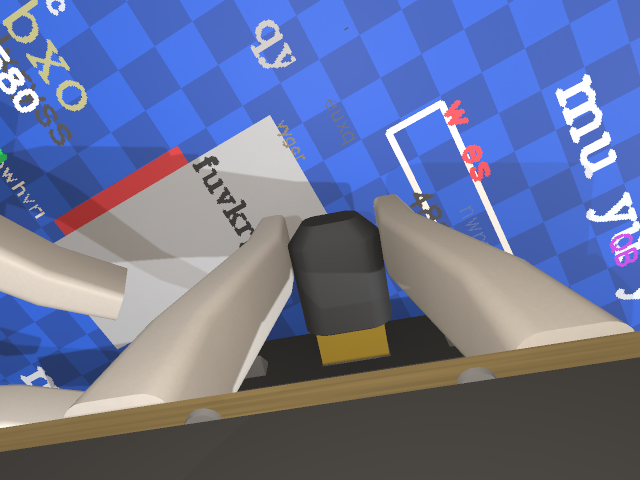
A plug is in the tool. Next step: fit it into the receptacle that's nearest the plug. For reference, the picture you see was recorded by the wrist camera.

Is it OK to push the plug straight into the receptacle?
Yes. It's lined up and straight, so slide it straight in.

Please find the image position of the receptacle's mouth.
(355, 350)

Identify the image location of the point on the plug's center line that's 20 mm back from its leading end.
(344, 296)

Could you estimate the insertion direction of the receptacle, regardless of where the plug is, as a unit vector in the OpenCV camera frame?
[0.19, 0.92, 0.35]

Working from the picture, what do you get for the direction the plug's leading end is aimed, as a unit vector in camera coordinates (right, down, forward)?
[0.19, 0.92, 0.35]

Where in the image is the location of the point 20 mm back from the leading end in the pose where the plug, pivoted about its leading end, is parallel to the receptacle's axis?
(344, 296)

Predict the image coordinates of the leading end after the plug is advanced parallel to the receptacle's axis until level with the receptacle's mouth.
(355, 351)
